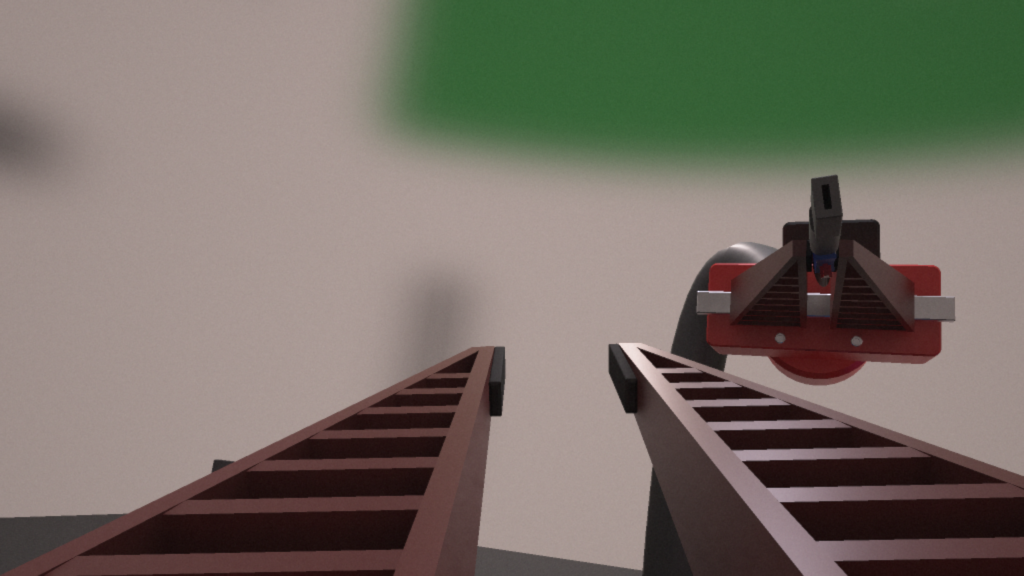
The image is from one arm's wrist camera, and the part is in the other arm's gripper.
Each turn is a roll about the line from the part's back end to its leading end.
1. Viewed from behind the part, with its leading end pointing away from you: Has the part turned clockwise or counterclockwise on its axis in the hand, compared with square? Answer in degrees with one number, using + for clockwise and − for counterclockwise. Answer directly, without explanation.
7.6
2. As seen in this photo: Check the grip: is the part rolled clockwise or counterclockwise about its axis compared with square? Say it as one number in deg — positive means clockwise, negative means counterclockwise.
-7.6
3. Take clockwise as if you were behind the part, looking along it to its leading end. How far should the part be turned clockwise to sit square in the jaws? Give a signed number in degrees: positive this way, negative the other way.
-7.6
